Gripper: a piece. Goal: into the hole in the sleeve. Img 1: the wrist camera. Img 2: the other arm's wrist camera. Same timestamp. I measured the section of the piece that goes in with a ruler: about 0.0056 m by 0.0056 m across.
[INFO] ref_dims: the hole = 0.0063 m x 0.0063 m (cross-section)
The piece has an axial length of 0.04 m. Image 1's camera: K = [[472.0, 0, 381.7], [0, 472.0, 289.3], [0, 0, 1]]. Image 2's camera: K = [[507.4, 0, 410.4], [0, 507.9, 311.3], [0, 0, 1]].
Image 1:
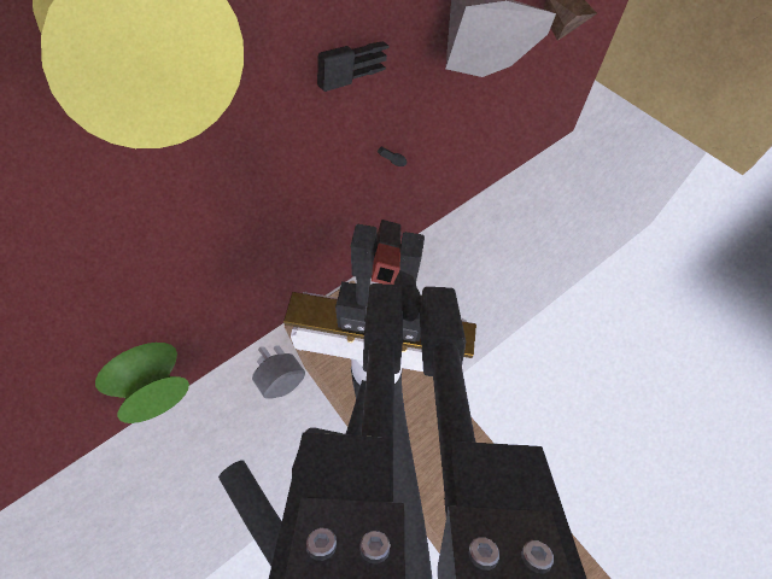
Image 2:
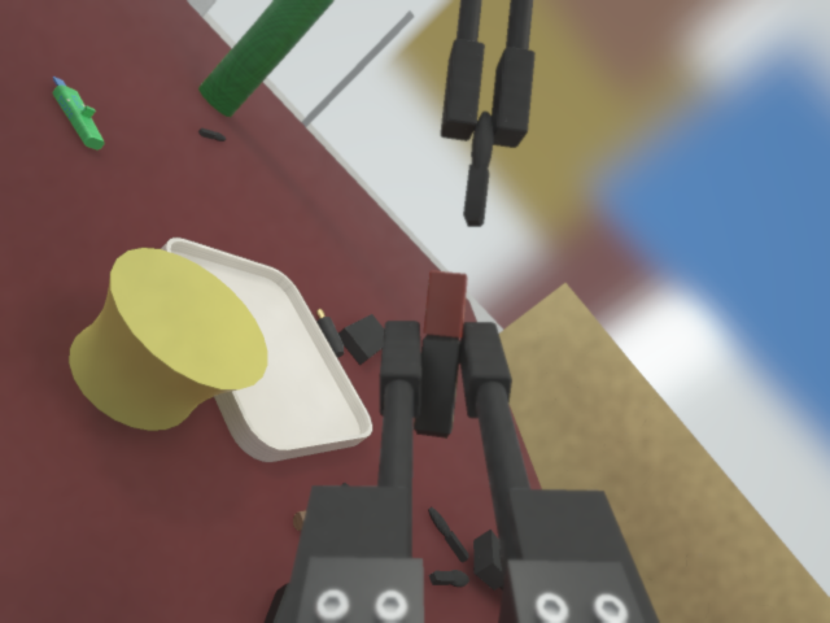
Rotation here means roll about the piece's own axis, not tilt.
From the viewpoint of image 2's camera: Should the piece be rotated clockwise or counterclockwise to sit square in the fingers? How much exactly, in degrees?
Clockwise, 23.3°

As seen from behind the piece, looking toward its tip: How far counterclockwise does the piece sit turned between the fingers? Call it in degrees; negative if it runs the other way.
-23.3

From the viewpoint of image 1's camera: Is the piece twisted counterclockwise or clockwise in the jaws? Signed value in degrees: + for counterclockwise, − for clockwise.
-23.3

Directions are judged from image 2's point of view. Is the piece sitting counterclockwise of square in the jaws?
Yes
